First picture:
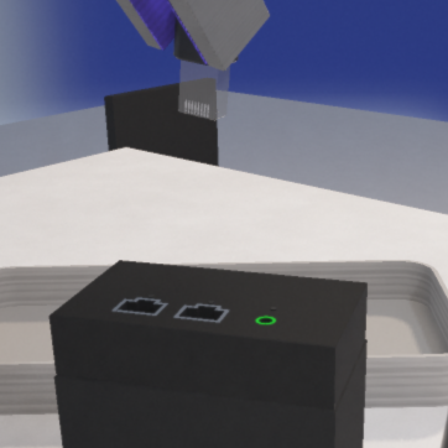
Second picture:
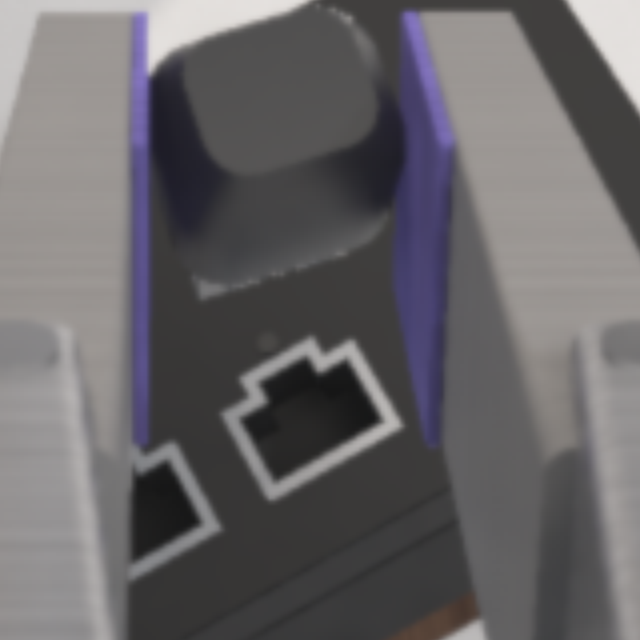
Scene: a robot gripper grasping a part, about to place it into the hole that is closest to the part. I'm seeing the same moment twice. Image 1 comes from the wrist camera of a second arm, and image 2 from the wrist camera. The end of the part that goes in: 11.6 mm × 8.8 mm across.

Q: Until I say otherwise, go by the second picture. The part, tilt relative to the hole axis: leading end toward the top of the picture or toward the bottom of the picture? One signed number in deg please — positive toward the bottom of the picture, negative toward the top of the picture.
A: 1

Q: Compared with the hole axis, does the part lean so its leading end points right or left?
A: Left

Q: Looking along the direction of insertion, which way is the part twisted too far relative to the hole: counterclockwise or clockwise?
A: clockwise

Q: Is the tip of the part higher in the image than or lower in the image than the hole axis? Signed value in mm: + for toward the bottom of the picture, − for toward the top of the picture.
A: -3

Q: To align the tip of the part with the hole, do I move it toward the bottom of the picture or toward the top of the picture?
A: Down
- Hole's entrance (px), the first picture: (201, 313)
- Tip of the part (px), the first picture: (202, 114)
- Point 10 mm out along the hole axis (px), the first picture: (200, 283)
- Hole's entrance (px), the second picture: (311, 420)
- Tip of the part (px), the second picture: (259, 236)
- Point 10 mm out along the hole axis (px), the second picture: (303, 400)
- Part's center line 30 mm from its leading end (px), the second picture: (277, 110)
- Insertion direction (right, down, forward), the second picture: [0.13, 0.34, 0.93]
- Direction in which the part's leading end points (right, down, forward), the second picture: [0.00, 0.36, 0.93]
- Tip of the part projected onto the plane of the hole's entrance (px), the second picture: (316, 388)
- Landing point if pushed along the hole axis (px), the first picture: (210, 311)
